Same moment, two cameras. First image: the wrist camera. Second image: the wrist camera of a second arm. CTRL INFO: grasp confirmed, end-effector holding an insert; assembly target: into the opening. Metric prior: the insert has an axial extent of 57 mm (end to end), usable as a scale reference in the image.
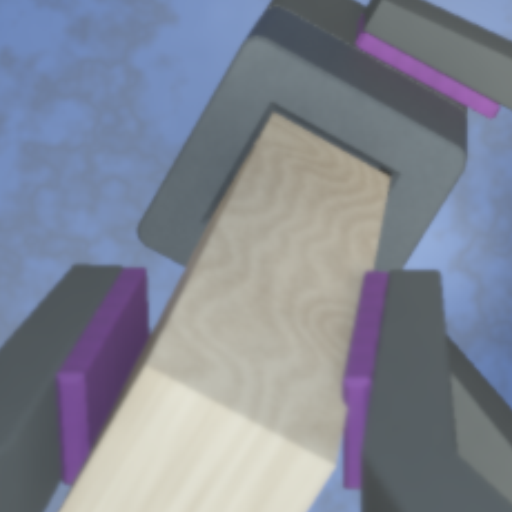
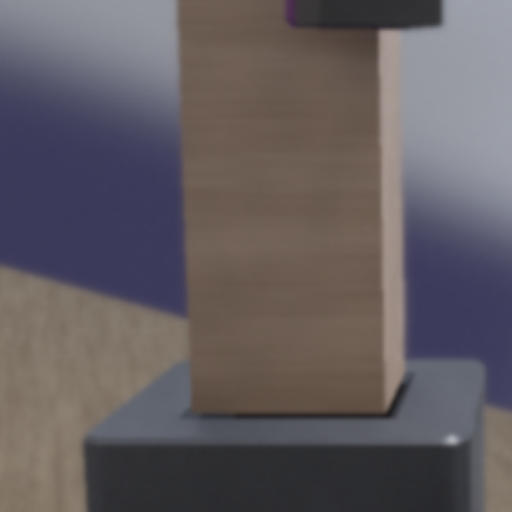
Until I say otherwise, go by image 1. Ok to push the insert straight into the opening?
Yes. It's lined up and straight, so push it straight in.
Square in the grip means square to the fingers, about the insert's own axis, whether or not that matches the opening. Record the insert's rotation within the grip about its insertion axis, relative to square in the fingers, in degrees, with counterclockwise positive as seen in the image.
-30°
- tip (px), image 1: [299, 199]
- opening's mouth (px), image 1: [300, 198]
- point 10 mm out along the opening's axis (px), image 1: [287, 233]
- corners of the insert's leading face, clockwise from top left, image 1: [273, 112], [390, 177], [325, 283], [209, 220]
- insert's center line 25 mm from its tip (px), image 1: [263, 297]
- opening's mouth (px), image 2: [305, 393]
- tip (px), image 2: [305, 391]
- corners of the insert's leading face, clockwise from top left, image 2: [191, 413], [234, 372], [404, 372], [385, 413]
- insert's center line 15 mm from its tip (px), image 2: [300, 210]
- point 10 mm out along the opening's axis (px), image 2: [302, 273]
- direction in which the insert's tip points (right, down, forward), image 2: [0.00, 0.99, 0.14]
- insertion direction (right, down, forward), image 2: [0.00, 0.99, 0.14]
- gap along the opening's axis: 0.2 mm
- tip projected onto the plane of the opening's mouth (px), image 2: [305, 393]
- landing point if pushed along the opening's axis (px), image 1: [300, 198]
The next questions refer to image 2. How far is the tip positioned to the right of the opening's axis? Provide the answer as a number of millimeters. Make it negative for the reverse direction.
0.0
